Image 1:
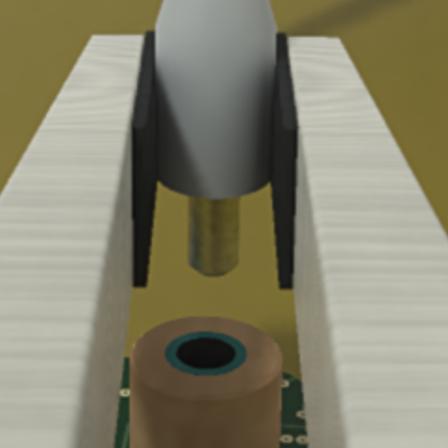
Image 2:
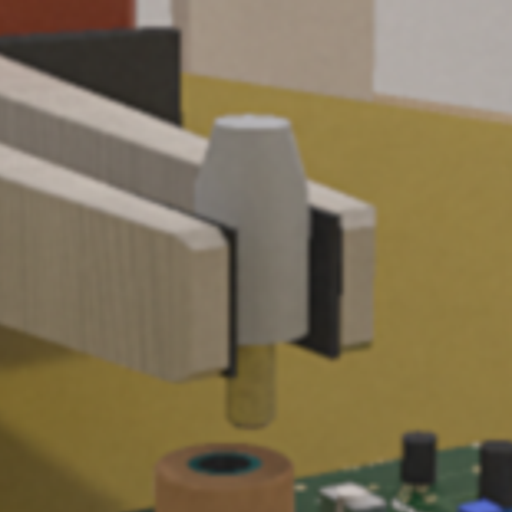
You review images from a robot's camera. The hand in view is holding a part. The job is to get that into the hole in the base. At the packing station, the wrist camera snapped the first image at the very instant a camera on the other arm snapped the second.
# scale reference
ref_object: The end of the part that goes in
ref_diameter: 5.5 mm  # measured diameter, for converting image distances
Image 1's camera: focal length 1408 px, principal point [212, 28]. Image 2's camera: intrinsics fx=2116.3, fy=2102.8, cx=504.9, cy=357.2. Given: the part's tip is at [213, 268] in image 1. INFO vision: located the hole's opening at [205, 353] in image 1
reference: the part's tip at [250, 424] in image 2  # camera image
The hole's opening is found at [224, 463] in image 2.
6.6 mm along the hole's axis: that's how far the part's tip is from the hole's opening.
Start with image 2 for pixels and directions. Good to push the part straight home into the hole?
No. Move the part 0.29 cm to the left and 0.55 cm away from the viewer. Then guide it straight in.
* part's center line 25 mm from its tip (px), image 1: [215, 46]
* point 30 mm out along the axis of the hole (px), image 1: [209, 82]
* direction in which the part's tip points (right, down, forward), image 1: [-0.01, 0.95, 0.32]
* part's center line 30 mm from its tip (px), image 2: [252, 159]
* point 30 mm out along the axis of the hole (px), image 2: [224, 208]
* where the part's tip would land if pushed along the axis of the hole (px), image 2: [250, 479]
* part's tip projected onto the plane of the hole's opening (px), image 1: [212, 322]

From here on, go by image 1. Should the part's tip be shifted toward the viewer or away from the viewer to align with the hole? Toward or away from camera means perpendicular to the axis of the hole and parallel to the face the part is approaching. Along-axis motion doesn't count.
toward
